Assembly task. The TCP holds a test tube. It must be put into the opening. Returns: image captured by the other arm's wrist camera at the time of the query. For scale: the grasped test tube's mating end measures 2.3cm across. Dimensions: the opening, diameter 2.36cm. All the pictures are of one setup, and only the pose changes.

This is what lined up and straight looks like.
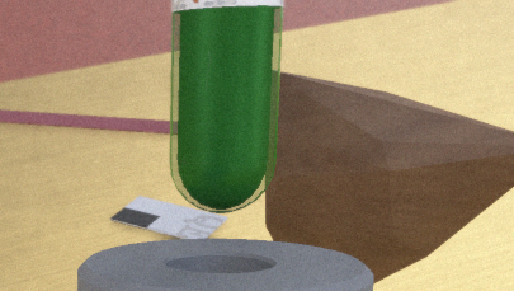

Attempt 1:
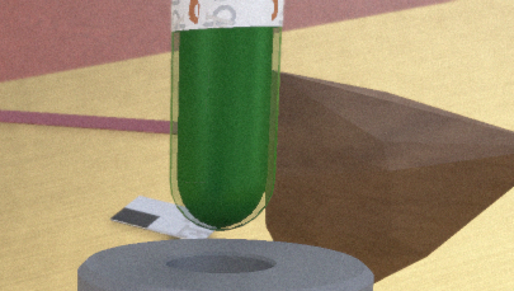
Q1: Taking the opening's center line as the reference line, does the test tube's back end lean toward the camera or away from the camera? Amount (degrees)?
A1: 0 deg
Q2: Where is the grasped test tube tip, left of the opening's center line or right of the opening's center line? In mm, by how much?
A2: 0 mm
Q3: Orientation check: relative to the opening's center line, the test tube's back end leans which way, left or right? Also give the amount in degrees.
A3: 0 deg

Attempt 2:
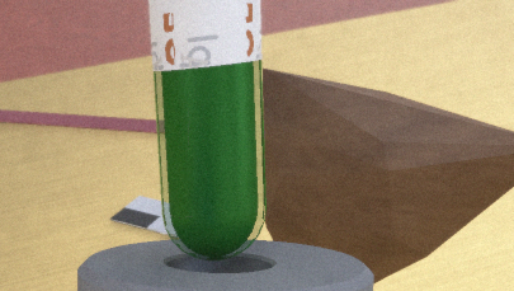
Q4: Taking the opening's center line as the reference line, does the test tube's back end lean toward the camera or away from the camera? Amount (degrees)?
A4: 2 deg toward
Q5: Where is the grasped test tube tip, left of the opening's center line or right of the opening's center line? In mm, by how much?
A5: 1 mm left
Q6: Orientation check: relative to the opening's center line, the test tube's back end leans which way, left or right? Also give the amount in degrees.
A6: 4 deg left

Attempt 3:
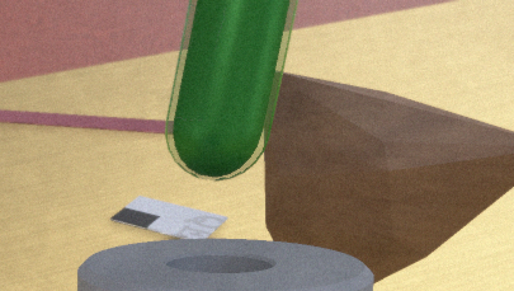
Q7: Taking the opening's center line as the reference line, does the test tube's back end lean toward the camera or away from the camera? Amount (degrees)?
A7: 7 deg away
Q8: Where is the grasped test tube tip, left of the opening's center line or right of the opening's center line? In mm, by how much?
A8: 3 mm left
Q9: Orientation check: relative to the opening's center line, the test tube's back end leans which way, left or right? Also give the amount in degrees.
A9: 10 deg right
